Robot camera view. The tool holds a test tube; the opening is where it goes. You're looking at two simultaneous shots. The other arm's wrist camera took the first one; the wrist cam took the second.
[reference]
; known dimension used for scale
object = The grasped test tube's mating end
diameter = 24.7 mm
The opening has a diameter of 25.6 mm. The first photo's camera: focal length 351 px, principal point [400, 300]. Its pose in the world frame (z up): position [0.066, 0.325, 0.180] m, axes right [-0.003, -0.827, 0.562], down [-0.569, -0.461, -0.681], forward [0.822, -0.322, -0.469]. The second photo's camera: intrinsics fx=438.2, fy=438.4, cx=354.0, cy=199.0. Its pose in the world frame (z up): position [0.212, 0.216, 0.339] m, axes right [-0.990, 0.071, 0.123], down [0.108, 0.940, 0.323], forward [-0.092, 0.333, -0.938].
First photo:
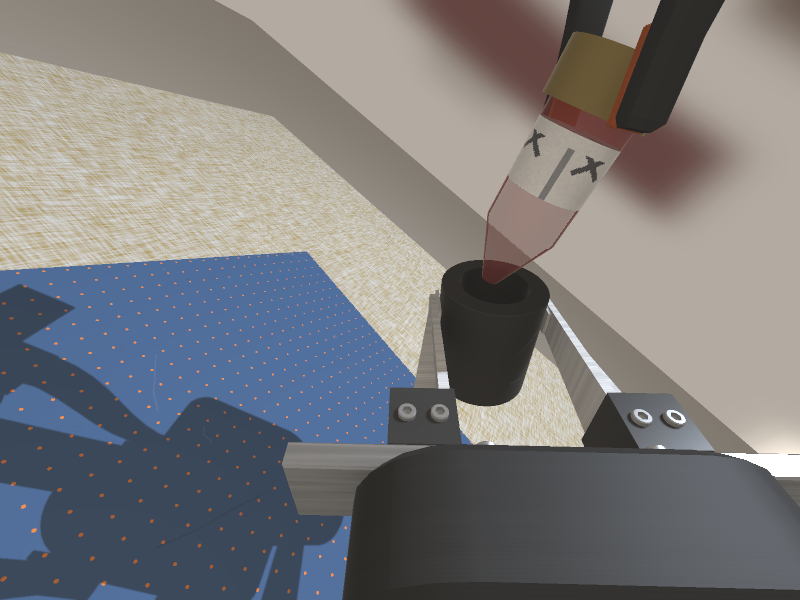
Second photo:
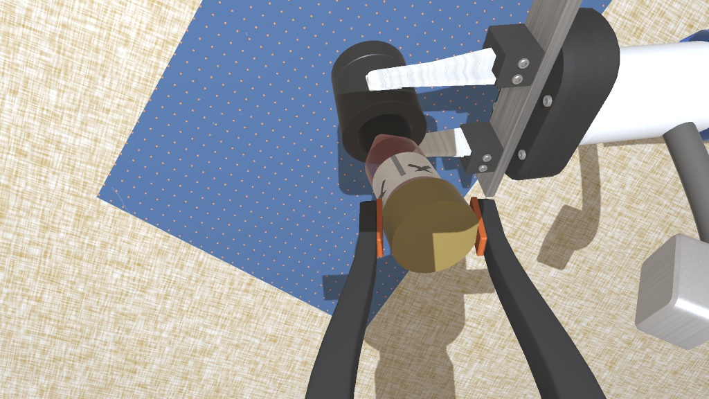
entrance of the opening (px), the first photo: [494, 284]
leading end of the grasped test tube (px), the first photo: [489, 279]
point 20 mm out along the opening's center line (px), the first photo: [504, 234]
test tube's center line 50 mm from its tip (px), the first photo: [571, 146]
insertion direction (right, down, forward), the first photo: [-0.02, 0.82, 0.57]
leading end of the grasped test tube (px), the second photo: [380, 140]
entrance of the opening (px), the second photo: [384, 135]
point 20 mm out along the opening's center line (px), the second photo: [393, 167]
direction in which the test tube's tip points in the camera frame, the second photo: [-0.20, -0.55, 0.81]
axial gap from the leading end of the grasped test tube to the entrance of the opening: 1.1 mm
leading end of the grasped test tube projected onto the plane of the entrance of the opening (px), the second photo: [380, 138]
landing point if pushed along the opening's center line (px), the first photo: [488, 281]

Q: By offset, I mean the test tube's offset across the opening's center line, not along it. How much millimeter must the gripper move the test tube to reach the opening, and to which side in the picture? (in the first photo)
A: 2.2 mm to the right

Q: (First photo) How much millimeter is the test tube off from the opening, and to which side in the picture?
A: 2.2 mm to the left

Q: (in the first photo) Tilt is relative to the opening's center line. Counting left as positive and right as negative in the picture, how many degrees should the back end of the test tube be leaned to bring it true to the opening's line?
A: 18°

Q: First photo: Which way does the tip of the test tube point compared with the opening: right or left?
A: Left

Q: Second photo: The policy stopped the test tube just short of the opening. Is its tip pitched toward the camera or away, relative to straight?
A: Its tip is pitched away from the camera.

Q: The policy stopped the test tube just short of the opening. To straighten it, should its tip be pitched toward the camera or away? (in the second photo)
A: Its tip should be pitched toward the camera.

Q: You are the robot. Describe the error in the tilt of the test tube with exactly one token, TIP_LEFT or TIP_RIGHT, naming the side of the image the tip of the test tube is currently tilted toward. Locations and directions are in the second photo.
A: TIP_LEFT

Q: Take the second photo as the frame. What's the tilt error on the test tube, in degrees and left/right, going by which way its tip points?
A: 8° left
